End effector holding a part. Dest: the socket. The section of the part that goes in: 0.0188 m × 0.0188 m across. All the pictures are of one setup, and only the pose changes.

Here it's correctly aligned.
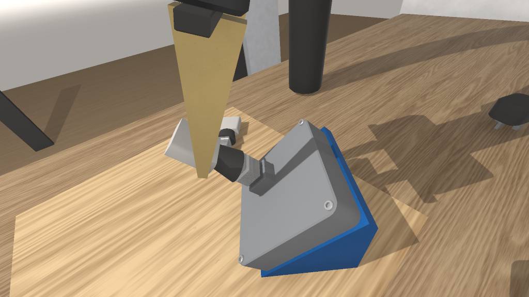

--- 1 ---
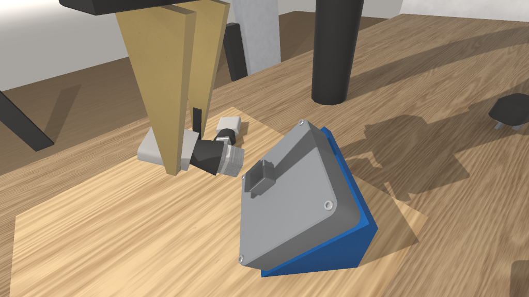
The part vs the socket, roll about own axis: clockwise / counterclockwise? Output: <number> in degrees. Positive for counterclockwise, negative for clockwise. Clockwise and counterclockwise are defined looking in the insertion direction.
-5.6
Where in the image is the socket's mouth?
[256, 174]
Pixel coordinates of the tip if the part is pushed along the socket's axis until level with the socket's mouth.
[258, 172]
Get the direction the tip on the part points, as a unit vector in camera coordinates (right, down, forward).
[0.92, 0.27, 0.28]

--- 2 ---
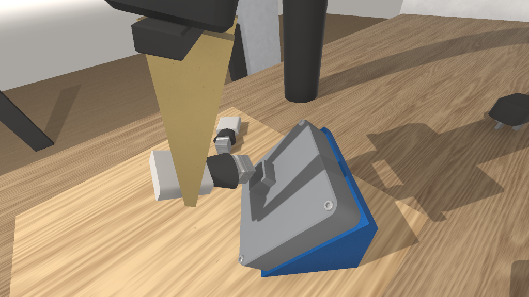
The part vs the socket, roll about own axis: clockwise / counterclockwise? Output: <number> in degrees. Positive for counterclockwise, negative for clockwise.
+2.1
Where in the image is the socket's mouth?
[256, 174]
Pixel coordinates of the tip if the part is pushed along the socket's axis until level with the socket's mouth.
[257, 173]
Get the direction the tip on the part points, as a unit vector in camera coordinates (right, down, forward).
[0.76, 0.01, 0.65]

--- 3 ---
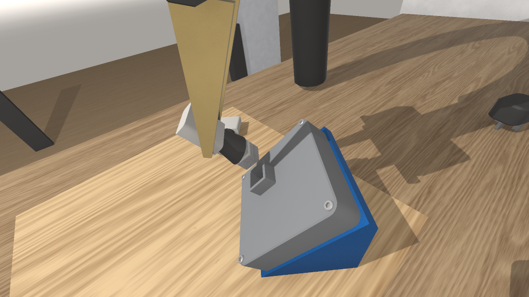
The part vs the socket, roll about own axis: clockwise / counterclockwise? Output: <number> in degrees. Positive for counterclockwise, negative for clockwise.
0.0
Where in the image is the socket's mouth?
[256, 174]
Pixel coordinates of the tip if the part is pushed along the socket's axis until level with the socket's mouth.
[254, 159]
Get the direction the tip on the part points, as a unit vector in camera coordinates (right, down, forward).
[0.70, 0.47, 0.54]

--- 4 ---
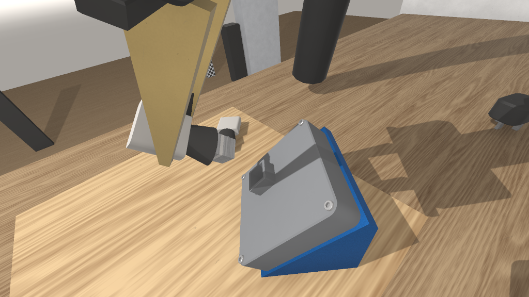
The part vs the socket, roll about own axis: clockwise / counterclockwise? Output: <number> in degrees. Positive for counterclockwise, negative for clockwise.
-21.6
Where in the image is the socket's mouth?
[256, 174]
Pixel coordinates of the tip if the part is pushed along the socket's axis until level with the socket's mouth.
[256, 165]
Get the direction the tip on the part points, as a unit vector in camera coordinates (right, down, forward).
[0.73, 0.27, 0.63]

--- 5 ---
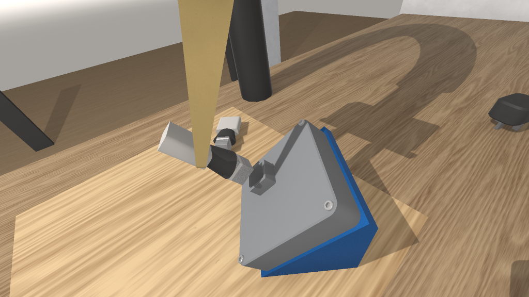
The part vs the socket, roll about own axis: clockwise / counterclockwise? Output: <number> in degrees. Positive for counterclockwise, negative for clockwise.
+20.6
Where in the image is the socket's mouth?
[256, 174]
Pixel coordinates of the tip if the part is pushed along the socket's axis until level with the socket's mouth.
[253, 175]
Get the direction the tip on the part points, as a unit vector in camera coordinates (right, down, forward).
[0.76, 0.42, 0.49]

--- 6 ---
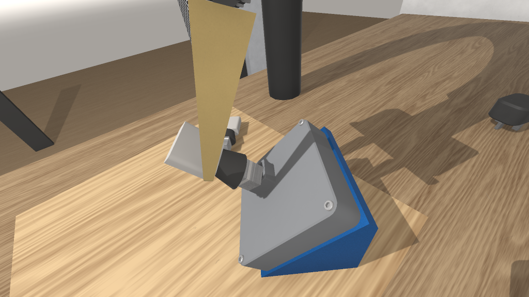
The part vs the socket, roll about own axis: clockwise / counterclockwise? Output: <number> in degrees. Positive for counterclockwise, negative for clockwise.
-15.5
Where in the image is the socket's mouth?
[256, 174]
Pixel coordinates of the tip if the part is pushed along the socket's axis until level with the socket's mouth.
[256, 179]
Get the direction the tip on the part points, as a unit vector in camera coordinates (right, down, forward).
[0.77, 0.44, 0.46]

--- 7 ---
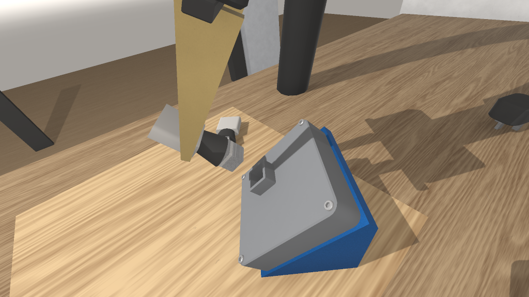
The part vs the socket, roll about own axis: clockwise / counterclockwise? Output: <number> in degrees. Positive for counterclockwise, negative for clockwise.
0.0
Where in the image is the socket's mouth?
[256, 174]
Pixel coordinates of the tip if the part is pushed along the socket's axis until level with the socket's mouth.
[253, 167]
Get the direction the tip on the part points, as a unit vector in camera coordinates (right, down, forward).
[0.77, 0.44, 0.46]
